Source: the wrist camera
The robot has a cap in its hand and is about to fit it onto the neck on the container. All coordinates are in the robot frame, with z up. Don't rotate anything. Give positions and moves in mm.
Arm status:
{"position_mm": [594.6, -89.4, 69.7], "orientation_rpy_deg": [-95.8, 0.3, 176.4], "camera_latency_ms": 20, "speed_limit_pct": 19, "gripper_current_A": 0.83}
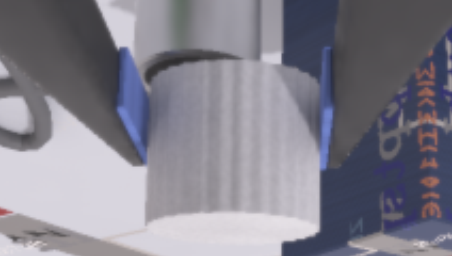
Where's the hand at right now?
[594.6, -89.4, 69.7]
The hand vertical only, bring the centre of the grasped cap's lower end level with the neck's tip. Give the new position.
[594.6, -89.4, 67.0]
